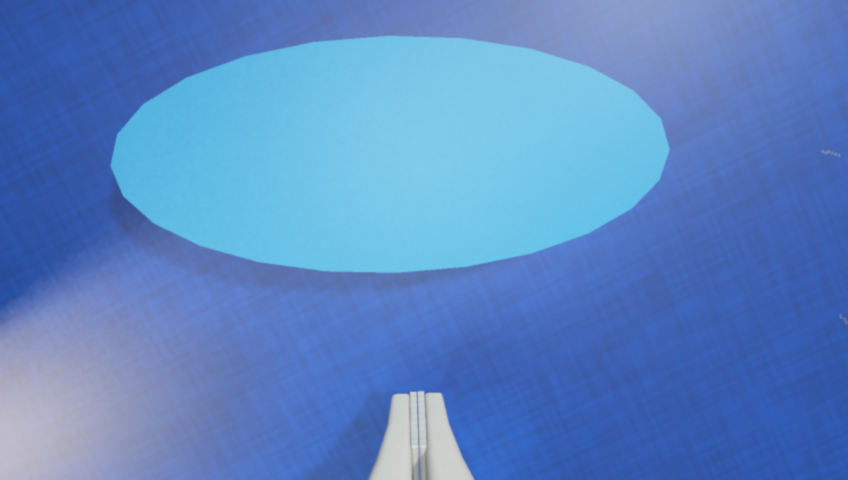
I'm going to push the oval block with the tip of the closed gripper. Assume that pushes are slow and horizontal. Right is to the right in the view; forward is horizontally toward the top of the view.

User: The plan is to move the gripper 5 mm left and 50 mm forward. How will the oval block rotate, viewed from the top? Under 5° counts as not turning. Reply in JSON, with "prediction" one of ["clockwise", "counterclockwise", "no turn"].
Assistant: {"prediction": "no turn"}

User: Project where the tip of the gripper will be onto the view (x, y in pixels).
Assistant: [395, 192]

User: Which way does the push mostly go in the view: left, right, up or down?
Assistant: up

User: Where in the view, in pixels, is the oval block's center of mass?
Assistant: [394, 156]

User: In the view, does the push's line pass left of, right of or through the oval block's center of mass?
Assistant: Through it

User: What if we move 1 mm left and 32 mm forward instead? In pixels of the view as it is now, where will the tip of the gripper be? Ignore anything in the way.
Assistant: [412, 272]
